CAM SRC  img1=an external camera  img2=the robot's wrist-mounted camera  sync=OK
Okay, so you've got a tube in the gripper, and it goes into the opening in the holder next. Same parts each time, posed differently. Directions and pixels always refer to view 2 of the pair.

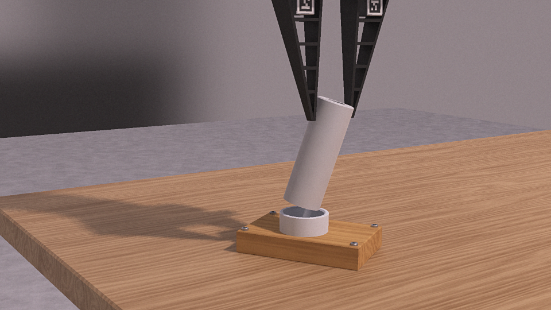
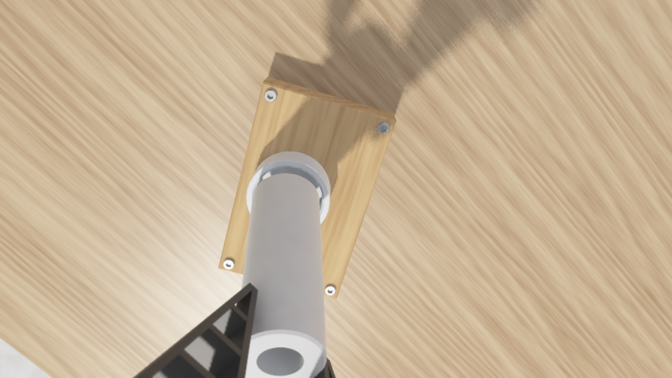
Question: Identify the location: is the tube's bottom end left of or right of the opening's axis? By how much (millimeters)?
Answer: 1.0 mm left

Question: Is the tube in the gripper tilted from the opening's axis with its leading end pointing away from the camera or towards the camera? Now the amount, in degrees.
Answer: 15.4 deg towards
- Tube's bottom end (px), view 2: (285, 200)
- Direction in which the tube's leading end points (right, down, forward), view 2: [-0.05, -0.60, 0.80]

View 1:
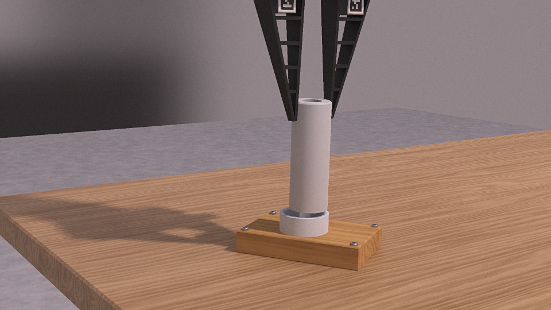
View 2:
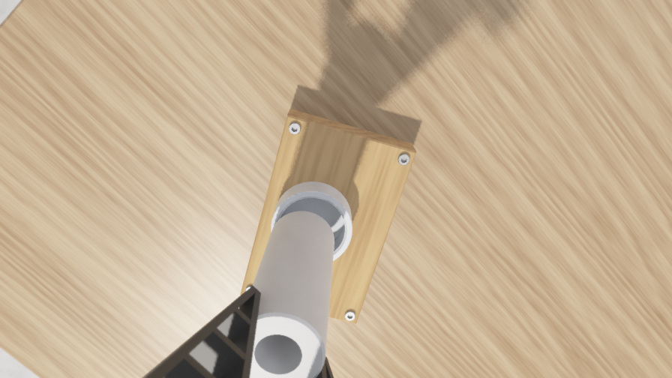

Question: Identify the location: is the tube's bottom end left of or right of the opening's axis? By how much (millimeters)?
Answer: 4.0 mm left

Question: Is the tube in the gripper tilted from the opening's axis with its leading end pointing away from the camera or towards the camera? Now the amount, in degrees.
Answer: 1.1 deg towards
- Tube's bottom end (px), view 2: (302, 240)
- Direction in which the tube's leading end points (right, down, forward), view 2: [0.03, -0.34, 0.94]

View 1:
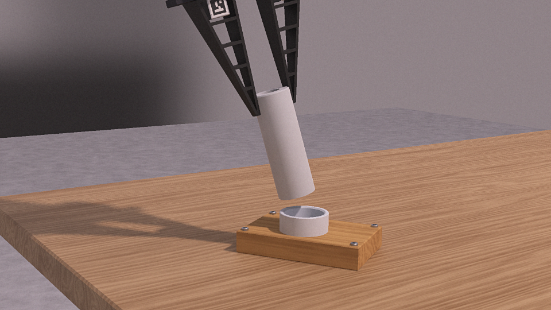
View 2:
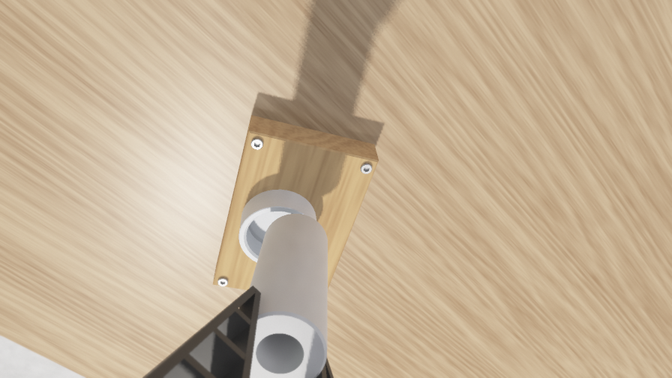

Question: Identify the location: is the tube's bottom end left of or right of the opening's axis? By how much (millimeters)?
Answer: 9.3 mm right

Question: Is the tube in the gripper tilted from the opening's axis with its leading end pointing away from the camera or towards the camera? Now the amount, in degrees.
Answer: 14.9 deg away
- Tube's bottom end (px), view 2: (295, 243)
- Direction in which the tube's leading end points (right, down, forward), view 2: [-0.01, -0.32, 0.95]

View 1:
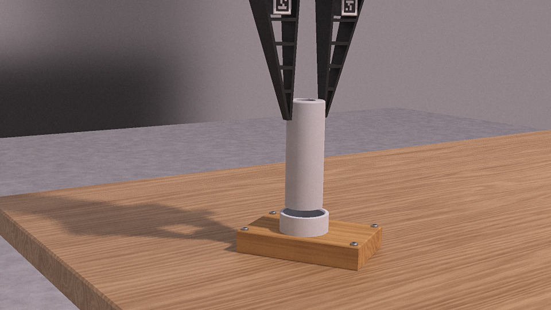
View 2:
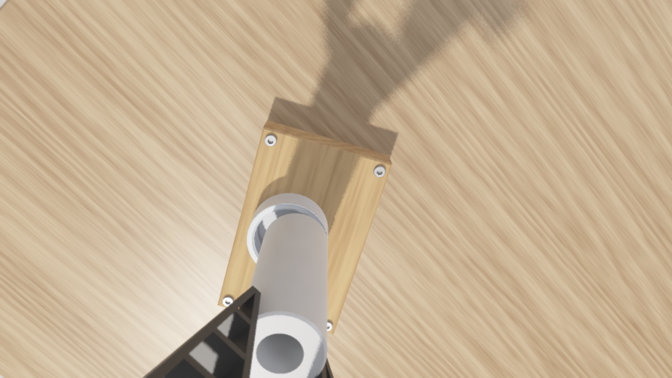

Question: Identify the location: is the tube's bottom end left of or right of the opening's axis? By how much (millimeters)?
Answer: 4.4 mm right

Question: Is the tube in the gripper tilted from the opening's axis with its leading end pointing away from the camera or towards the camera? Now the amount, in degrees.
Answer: 0.1 deg towards
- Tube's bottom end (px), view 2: (295, 243)
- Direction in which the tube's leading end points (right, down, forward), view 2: [-0.01, -0.32, 0.95]
